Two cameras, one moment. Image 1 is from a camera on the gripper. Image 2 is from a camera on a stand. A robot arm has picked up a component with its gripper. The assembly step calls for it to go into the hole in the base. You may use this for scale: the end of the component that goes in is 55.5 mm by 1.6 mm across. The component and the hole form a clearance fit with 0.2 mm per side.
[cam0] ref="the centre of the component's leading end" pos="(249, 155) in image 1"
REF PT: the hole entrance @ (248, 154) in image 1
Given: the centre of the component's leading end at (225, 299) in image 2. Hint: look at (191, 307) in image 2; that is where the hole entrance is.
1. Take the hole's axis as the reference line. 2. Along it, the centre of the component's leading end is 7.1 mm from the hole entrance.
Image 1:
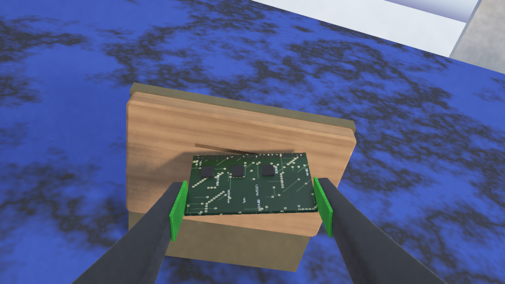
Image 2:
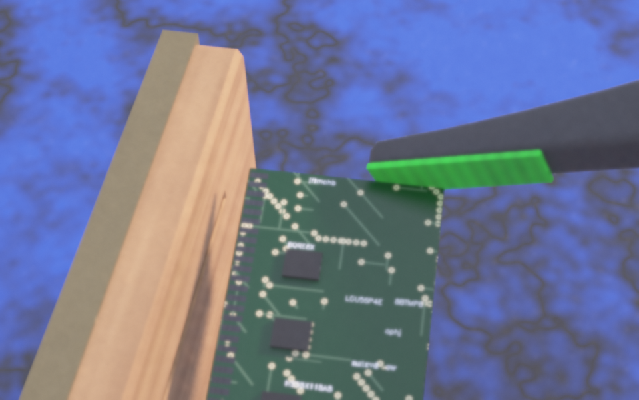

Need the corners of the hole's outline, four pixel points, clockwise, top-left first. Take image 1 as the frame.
(195, 144), (300, 161), (299, 164), (195, 147)
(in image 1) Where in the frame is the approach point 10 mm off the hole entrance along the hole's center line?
(248, 166)
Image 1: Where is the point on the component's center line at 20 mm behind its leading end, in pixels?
(250, 182)
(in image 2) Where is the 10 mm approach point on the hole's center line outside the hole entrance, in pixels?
(242, 314)
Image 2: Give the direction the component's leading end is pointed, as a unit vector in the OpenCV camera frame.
[-0.99, -0.11, 0.10]
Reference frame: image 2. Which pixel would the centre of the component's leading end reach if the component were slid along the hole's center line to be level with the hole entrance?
(188, 294)
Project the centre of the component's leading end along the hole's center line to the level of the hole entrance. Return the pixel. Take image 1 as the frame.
(249, 146)
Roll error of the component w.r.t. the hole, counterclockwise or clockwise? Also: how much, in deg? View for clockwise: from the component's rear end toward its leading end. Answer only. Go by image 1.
12.0 degrees counterclockwise
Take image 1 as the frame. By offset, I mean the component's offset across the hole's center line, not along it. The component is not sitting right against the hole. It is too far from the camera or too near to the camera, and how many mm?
Too near to the camera, by 5 mm.
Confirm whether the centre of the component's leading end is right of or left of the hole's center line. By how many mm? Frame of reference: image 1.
1 mm right
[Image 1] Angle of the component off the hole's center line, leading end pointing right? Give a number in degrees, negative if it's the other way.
-1.7
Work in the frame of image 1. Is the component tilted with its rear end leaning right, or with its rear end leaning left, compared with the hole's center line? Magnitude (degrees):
1.7 degrees right
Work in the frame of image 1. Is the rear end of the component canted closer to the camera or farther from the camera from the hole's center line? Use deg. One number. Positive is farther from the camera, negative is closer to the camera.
+1.4
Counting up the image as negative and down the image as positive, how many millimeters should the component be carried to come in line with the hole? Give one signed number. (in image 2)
+2 mm
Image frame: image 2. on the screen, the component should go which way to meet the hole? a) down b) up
a
